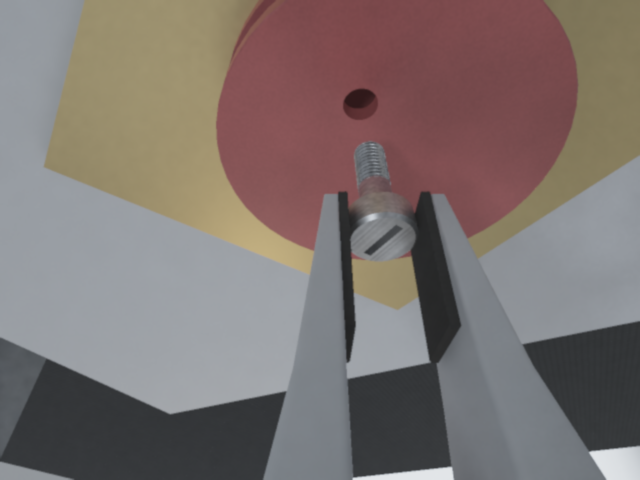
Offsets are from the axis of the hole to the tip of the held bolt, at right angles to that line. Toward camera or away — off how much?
7.9 mm away from the camera.
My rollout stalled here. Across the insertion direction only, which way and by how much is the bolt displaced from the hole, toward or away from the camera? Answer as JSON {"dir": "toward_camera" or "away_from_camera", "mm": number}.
{"dir": "away_from_camera", "mm": 7.9}
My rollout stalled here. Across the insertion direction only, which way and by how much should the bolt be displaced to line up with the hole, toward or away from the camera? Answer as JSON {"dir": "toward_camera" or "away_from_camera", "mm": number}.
{"dir": "toward_camera", "mm": 7.9}
